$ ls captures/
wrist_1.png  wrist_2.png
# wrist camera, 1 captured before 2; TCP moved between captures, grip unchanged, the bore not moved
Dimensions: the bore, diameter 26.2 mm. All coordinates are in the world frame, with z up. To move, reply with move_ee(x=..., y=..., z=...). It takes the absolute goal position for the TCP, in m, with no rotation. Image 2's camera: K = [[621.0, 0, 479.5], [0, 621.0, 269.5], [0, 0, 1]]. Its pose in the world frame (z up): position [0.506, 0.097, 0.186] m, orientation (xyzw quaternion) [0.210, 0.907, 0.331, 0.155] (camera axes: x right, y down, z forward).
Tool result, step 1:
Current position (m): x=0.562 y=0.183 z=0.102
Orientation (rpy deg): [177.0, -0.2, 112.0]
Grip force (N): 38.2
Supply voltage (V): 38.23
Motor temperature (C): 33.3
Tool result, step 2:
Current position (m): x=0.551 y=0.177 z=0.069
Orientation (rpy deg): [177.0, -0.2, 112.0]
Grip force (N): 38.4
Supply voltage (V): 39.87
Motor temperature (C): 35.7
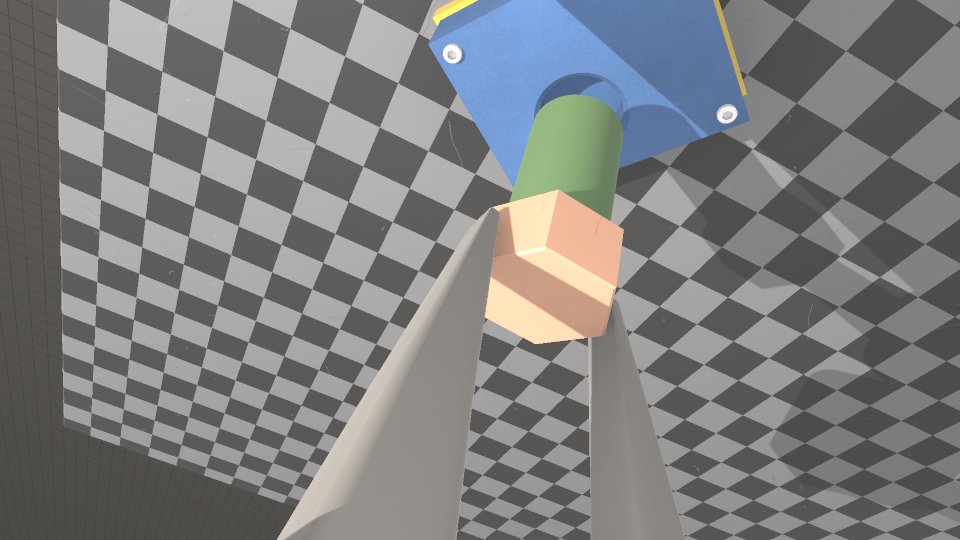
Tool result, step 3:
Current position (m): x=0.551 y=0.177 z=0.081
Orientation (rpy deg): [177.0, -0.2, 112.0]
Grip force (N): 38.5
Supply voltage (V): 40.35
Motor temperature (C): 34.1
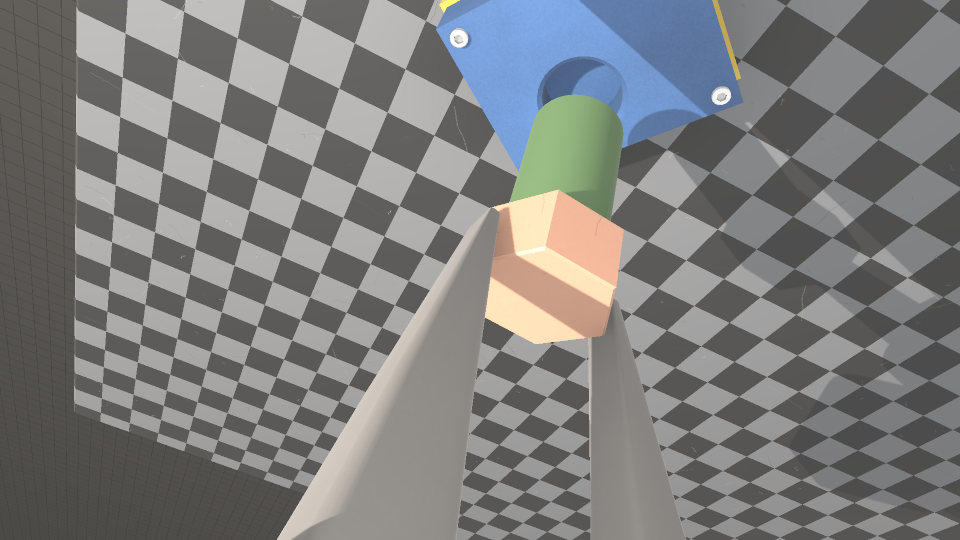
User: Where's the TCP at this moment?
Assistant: x=0.551 y=0.177 z=0.081

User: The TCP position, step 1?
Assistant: x=0.562 y=0.183 z=0.102

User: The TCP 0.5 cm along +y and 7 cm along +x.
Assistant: move_ee(x=0.621, y=0.182, z=0.081)
